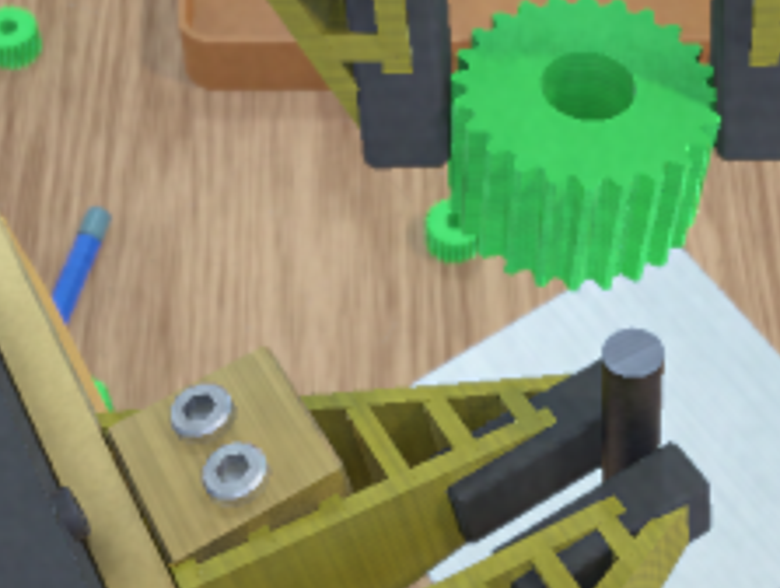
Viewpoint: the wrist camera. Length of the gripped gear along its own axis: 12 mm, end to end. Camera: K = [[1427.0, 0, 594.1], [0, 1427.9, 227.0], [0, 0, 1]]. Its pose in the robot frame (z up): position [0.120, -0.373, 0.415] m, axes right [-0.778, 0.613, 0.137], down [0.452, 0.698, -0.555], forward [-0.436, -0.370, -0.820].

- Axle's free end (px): (633,352)
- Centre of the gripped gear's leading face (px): (572,191)
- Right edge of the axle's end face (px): (664,352)
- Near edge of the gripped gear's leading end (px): (569,280)
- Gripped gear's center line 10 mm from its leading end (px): (585,104)
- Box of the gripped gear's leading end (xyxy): [461, 110, 683, 280]
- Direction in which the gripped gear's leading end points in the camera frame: [-0.11, 0.62, 0.77]
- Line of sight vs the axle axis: 39 degrees
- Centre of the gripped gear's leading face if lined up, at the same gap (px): (636,189)
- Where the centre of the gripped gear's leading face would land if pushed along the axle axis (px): (576,353)
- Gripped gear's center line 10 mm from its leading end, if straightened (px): (570,95)

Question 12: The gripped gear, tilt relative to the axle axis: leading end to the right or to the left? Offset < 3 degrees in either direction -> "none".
Left

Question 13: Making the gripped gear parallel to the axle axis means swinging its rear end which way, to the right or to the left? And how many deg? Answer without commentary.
Left, 6 degrees

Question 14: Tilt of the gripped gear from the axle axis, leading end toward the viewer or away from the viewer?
Away

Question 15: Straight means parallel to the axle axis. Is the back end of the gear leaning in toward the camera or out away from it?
toward

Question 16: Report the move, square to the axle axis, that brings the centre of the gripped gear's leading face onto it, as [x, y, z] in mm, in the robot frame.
[-4.1, 3.0, 0.7]

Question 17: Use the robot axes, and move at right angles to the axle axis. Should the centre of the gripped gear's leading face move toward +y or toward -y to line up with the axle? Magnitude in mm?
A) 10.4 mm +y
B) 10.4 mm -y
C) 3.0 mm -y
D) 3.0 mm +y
D

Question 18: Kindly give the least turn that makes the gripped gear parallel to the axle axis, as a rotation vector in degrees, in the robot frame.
[8, 2, 0]

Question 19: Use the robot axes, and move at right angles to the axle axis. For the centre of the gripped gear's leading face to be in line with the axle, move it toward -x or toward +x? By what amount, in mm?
-x, 4.1 mm
